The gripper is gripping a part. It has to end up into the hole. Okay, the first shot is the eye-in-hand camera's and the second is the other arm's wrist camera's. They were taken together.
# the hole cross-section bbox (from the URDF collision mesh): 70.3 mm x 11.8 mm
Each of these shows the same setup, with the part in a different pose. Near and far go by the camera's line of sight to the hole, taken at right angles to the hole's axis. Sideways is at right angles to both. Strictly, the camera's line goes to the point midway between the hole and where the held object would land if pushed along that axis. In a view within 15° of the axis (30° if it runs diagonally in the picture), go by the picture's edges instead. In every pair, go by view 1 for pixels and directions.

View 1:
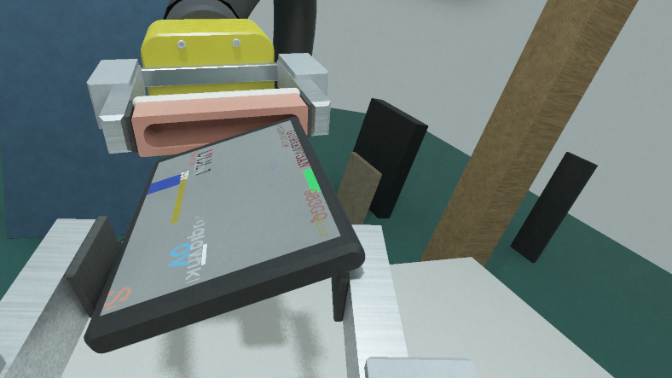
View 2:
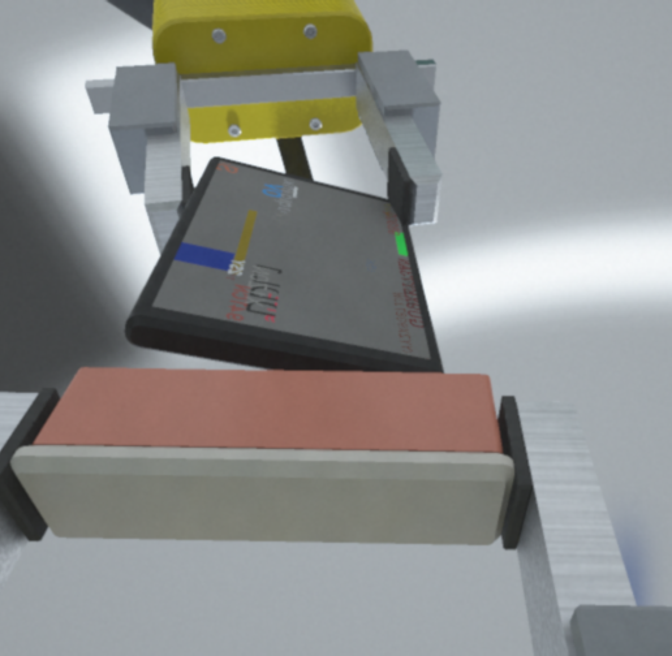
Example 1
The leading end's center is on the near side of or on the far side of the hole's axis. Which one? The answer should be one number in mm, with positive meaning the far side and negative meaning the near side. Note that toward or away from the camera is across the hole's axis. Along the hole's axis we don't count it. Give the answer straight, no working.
3

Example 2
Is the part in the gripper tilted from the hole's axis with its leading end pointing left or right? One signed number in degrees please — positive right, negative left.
5

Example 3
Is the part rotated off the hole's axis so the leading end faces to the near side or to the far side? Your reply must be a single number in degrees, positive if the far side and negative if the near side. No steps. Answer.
5
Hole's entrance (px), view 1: x=225, y=130
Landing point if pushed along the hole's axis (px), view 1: x=226, y=136
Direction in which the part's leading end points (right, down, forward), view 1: [-0.17, -0.46, 0.87]

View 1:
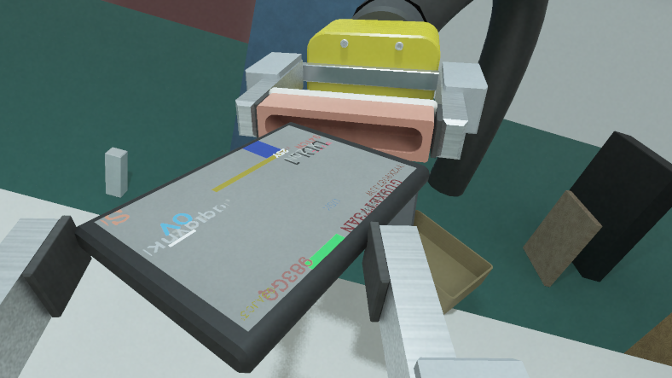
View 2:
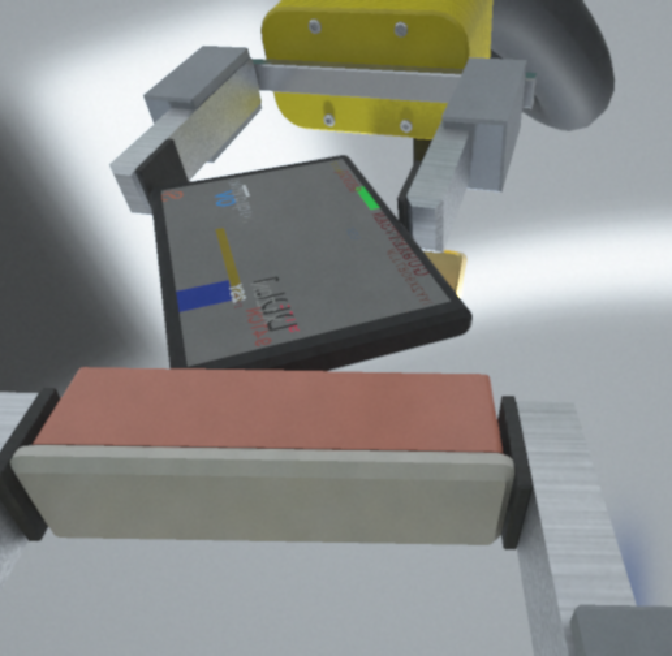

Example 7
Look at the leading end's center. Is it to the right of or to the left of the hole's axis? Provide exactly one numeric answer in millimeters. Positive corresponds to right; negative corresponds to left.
8

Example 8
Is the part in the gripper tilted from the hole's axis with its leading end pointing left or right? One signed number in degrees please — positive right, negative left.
20
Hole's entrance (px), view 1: x=339, y=133
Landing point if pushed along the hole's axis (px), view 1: x=357, y=136
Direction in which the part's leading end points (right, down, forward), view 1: [0.59, -0.42, 0.69]

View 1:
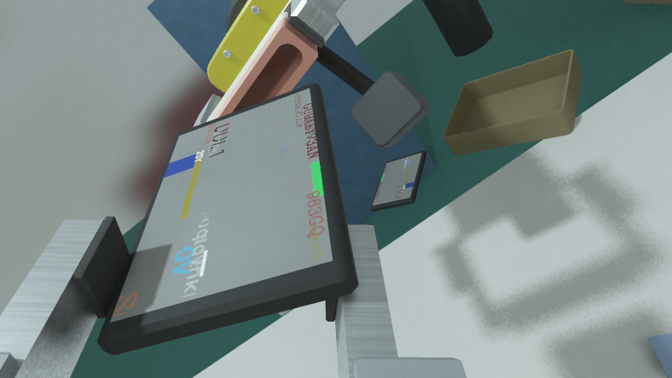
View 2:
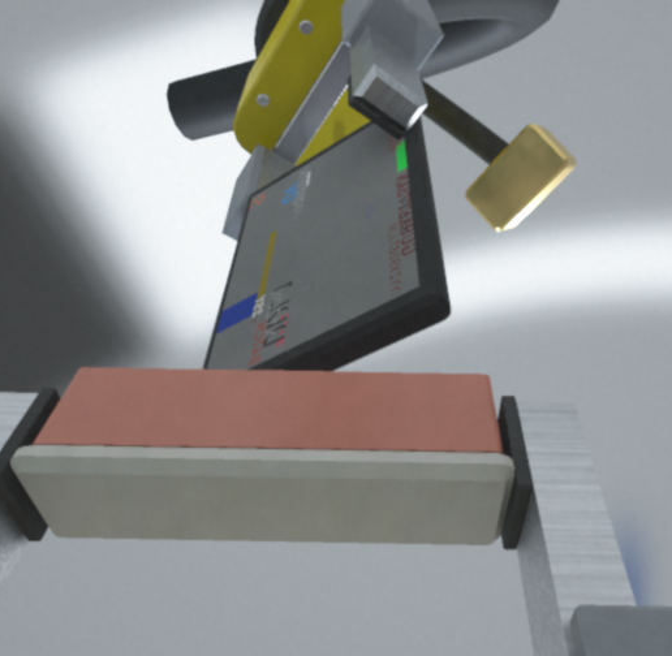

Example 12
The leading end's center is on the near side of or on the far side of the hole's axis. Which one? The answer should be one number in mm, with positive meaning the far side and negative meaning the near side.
-3

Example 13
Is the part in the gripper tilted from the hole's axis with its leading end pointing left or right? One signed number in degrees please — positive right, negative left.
-3

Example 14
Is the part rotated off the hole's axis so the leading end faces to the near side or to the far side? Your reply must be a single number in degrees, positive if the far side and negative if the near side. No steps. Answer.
-4
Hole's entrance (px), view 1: x=249, y=110
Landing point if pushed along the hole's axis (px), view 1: x=250, y=103
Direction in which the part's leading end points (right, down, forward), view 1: [-0.05, -0.63, 0.77]

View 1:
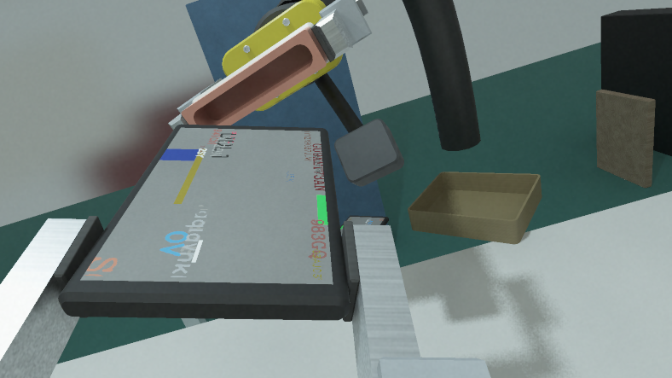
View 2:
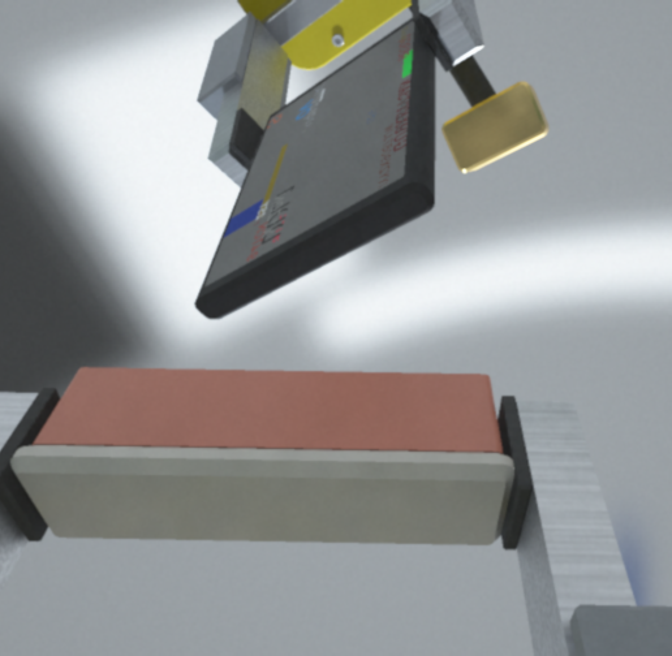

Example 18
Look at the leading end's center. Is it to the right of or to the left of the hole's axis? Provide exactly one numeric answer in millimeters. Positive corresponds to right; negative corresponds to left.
7

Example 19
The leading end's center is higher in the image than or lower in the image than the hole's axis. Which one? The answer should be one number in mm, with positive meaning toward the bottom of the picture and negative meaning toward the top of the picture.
12

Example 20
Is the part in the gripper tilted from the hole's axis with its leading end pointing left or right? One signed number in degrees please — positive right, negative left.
-6

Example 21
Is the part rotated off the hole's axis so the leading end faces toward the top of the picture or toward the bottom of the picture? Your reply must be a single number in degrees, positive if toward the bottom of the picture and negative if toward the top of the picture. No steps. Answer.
-5
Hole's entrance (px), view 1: x=250, y=90
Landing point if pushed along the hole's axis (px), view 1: x=265, y=113
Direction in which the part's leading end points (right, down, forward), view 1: [-0.01, -0.53, 0.85]

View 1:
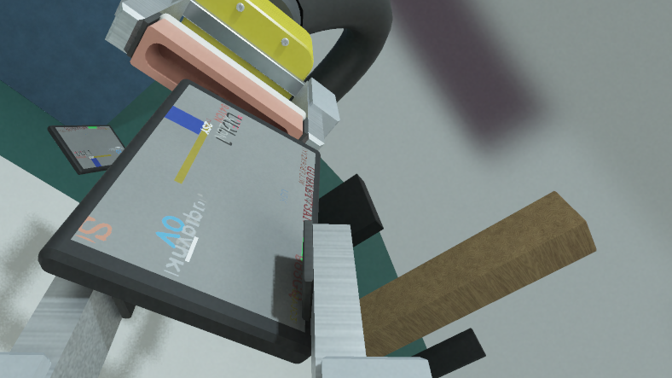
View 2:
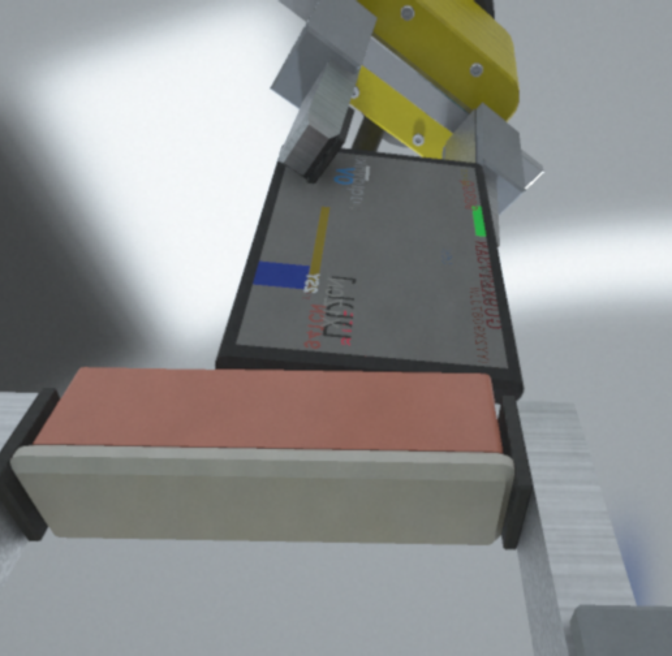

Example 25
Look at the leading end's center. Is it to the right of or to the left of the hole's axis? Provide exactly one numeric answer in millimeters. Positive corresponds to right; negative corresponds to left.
16

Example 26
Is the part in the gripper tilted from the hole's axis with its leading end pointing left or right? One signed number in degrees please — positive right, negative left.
1

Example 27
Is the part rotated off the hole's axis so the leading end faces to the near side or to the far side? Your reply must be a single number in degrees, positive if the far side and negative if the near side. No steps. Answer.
-5
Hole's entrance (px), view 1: x=220, y=99
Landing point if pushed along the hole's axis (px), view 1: x=255, y=114
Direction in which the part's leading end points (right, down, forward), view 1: [0.05, -0.59, 0.81]

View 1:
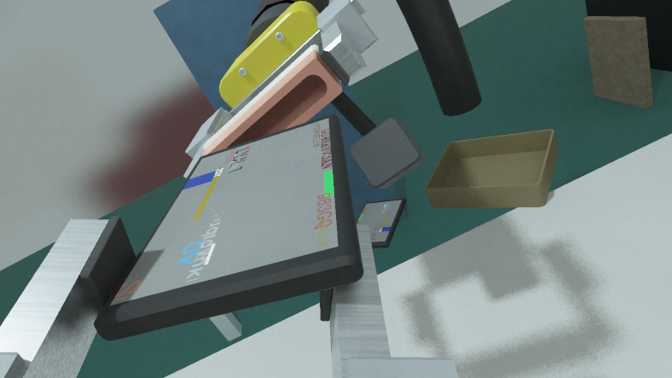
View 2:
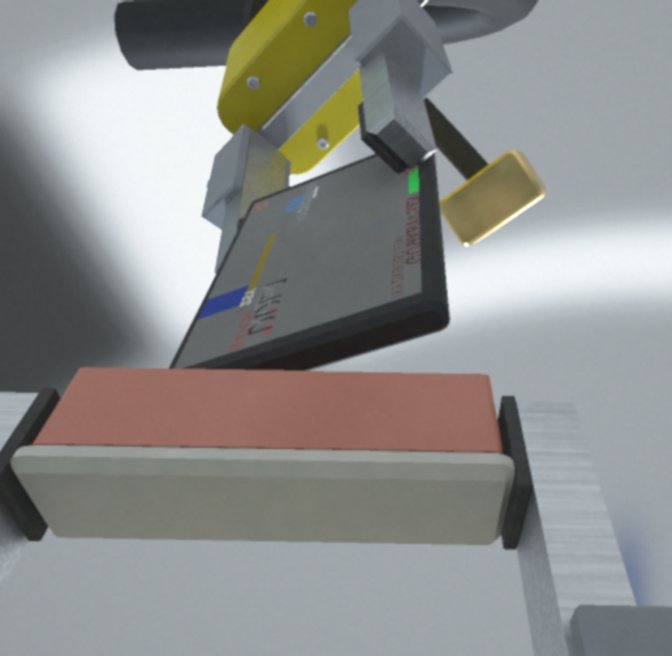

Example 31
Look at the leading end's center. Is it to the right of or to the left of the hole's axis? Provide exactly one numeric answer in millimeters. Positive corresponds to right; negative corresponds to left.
3

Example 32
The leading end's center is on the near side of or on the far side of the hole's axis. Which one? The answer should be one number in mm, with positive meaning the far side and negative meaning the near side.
1

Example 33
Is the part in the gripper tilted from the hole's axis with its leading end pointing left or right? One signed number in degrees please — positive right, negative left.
2

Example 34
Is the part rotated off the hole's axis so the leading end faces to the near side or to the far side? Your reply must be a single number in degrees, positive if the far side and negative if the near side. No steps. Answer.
2
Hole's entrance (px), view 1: x=265, y=130
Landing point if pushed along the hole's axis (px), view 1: x=270, y=134
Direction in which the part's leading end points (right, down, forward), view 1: [0.02, -0.48, 0.88]
